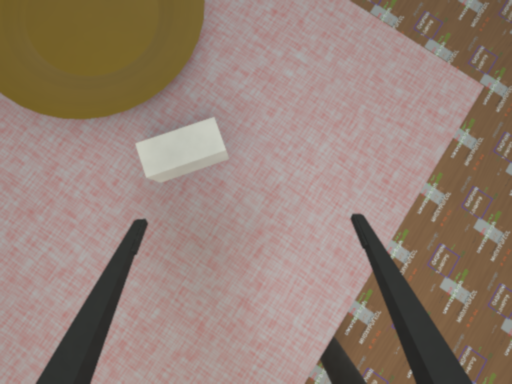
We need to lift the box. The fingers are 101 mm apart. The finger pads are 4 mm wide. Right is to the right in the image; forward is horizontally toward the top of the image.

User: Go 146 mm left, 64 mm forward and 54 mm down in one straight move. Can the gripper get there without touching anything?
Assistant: Yes.
